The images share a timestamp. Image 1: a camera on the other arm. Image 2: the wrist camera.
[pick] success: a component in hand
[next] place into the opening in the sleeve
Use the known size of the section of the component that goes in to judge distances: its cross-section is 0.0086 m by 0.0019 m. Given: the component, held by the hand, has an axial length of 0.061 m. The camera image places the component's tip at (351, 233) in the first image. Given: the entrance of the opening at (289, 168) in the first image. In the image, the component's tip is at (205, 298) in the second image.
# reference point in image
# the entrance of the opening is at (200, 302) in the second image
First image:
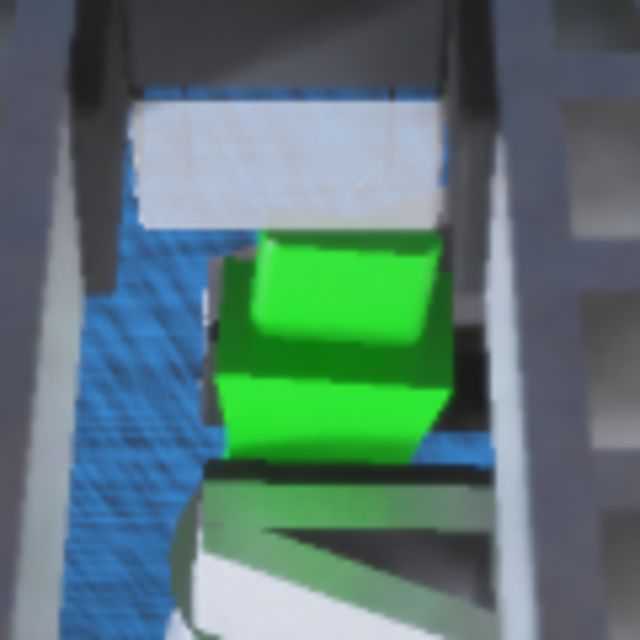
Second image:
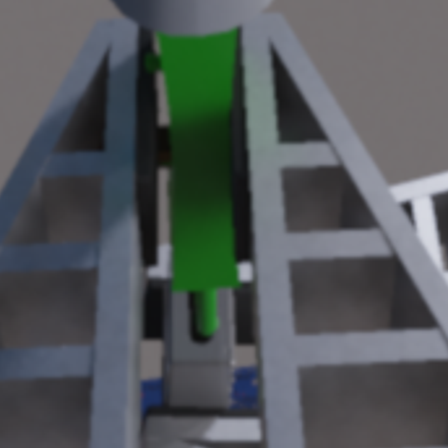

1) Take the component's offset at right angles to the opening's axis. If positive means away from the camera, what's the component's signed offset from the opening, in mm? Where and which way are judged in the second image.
-3 mm
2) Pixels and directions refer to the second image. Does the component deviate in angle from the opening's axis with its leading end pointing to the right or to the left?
right
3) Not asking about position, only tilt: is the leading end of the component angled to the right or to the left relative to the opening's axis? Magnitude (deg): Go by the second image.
4.4 degrees right
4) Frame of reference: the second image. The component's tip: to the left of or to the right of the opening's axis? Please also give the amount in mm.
0 mm
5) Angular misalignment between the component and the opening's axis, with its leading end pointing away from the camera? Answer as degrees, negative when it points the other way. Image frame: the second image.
-3.4
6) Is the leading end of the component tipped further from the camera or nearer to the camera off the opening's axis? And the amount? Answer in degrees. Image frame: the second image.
3.4 degrees nearer
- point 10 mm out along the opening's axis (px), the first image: (291, 277)
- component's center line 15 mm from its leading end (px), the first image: (329, 364)
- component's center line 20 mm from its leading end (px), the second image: (199, 166)
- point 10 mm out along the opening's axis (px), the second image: (205, 248)
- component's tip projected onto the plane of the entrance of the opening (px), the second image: (202, 328)
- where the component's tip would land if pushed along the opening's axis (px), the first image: (352, 170)
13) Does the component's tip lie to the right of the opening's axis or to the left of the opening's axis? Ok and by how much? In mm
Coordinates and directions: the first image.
3 mm right
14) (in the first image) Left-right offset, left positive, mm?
-3 mm
